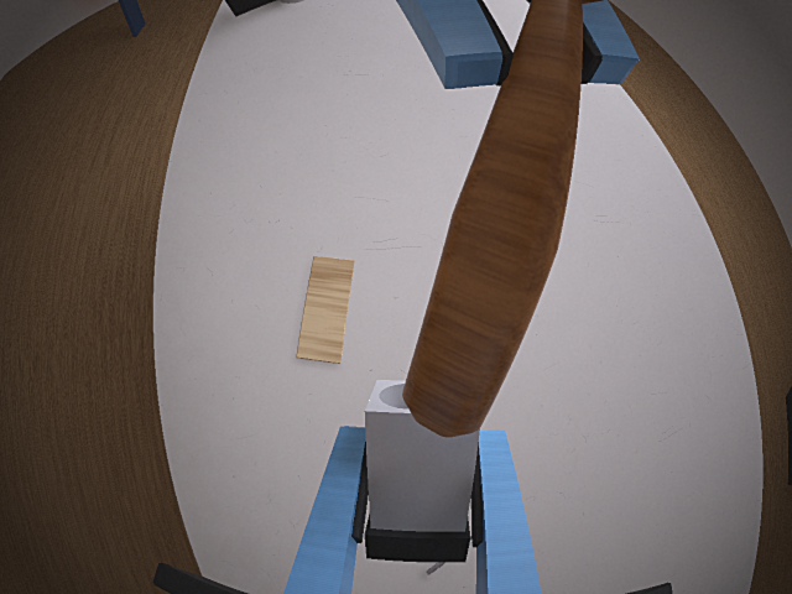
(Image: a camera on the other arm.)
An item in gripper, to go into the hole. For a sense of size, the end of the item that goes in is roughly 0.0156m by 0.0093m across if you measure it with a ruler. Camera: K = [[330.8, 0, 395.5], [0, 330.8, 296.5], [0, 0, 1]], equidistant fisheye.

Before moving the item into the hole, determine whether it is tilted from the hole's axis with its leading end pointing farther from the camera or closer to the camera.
farther
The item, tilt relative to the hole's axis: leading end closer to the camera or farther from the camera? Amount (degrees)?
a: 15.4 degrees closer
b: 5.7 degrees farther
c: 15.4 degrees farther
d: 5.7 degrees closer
c
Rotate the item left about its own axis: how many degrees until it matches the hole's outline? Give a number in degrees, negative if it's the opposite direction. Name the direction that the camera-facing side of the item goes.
-25.7
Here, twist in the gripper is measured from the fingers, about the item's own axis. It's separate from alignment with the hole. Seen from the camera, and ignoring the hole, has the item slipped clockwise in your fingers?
Yes
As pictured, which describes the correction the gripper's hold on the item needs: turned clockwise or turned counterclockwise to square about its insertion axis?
It needs to be turned counterclockwise.
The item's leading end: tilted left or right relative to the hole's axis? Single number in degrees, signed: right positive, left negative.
-13.8
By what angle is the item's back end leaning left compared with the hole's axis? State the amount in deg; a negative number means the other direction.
-13.8
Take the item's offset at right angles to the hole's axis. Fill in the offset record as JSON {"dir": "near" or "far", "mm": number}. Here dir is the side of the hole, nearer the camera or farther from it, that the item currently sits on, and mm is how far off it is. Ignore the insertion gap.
{"dir": "near", "mm": 15.3}
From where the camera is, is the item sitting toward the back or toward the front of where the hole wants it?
front
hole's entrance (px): (423, 395)
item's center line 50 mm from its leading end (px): (531, 133)
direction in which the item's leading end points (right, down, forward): [-0.21, 0.89, 0.40]
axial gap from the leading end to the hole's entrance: 0.17 cm
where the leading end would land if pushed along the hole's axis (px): (435, 429)
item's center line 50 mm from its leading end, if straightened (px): (439, 138)
